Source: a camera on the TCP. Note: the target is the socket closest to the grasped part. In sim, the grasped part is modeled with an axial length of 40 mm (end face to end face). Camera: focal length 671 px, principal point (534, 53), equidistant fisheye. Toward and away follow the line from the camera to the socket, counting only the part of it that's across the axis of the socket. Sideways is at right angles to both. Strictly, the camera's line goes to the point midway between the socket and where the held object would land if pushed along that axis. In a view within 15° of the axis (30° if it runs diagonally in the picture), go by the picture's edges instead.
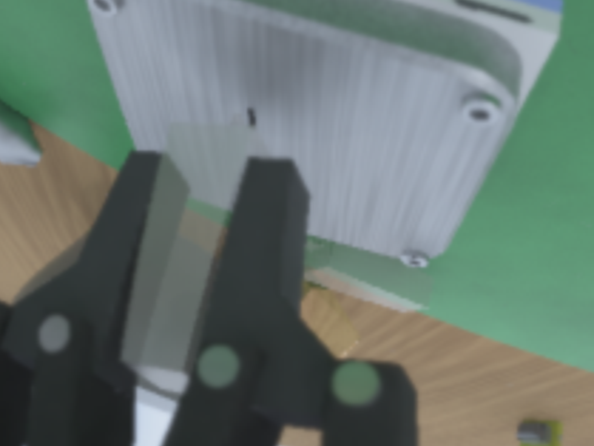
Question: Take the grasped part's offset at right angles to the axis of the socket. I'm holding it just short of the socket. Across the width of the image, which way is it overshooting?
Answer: To the left.
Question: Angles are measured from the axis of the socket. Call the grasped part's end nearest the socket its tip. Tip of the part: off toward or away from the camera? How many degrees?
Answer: Away, 6°
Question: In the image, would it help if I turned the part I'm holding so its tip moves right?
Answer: Yes
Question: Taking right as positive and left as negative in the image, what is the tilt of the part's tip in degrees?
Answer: -3°
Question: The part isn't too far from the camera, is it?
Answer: No, it isn't.
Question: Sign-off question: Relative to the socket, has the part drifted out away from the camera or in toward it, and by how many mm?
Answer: In toward the camera, 1.5 mm
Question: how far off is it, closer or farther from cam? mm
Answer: closer, 1.5 mm
